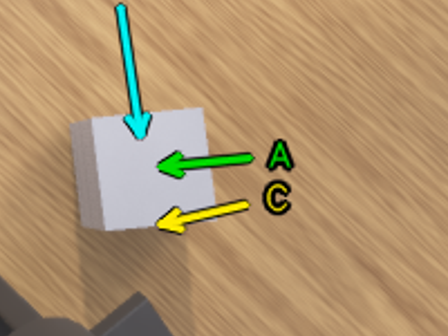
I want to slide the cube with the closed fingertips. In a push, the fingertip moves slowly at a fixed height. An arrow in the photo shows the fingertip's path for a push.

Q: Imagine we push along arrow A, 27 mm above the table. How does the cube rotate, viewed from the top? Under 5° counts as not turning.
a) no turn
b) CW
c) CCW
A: a
